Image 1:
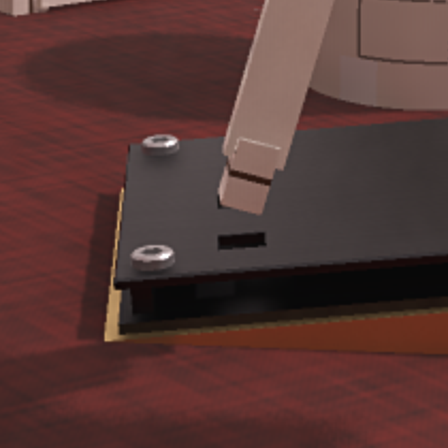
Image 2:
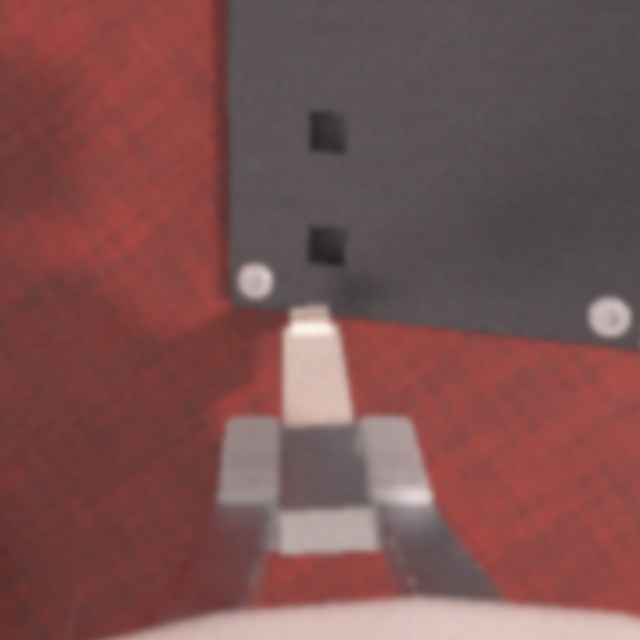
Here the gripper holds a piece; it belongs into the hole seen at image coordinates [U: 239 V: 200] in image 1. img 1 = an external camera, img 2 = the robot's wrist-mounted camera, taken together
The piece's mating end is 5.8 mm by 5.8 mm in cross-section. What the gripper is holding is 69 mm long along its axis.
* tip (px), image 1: (239, 203)
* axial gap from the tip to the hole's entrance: 9.0 mm
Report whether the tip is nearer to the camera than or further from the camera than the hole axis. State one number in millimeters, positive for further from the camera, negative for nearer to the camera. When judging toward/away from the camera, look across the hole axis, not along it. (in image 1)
-30.5
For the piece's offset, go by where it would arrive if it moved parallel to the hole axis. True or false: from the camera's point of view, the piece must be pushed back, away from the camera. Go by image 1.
True
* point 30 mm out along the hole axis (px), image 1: (222, 4)
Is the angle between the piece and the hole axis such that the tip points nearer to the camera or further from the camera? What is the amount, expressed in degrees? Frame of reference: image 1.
0°
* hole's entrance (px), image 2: (327, 132)
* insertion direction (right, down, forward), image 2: [0.35, -0.17, 0.92]
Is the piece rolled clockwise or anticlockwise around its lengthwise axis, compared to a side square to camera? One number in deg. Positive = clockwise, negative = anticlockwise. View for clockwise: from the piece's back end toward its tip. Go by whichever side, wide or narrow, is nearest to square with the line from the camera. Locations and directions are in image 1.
-8
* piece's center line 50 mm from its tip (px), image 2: (320, 451)
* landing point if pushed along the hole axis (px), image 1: (244, 265)
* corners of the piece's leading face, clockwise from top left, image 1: (217, 192), (258, 202), (261, 215), (220, 205)
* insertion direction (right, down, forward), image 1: [0.08, 0.92, 0.37]
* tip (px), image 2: (310, 324)
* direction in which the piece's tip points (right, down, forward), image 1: [-0.28, 0.90, 0.34]
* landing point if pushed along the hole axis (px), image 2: (327, 309)
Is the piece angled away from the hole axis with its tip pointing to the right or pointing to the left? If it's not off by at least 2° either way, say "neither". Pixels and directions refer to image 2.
left
